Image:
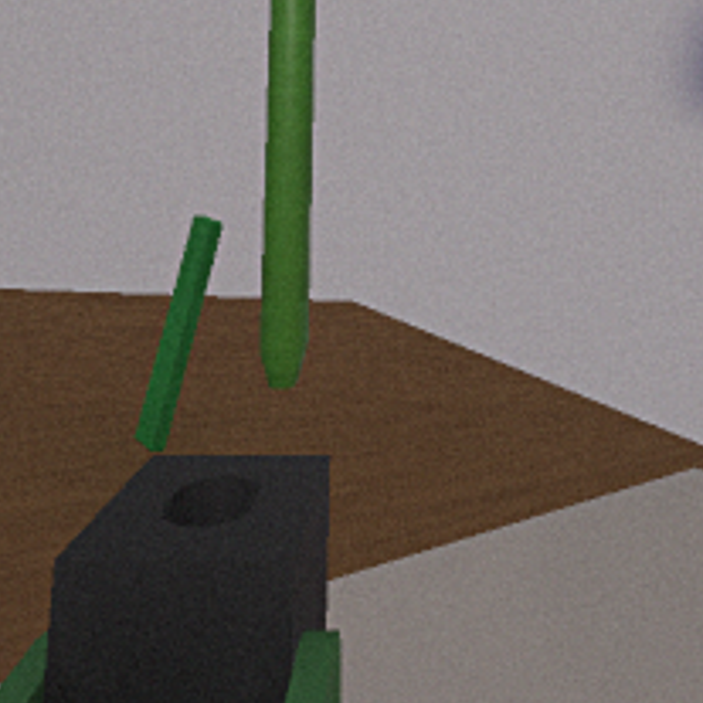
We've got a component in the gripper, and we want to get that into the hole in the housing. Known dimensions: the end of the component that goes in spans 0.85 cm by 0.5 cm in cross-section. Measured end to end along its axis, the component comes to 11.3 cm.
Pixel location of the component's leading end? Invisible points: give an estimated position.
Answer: [283, 382]
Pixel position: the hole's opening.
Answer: [213, 499]
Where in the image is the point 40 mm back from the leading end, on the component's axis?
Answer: [292, 33]
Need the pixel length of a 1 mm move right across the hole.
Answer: 9.7
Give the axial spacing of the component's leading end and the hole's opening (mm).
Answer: 10.8 mm
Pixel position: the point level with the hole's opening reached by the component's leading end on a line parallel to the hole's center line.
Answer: [280, 487]
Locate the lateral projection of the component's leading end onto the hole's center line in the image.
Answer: [218, 390]
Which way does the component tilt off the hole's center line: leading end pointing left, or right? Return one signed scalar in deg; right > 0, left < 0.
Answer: 1
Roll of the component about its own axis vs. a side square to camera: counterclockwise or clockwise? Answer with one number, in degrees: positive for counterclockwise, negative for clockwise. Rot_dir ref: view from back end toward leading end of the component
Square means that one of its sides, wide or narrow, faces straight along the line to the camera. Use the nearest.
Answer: -10
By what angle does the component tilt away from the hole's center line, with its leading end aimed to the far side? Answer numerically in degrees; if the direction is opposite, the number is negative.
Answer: 1
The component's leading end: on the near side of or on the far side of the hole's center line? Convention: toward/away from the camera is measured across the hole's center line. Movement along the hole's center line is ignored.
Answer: Far side
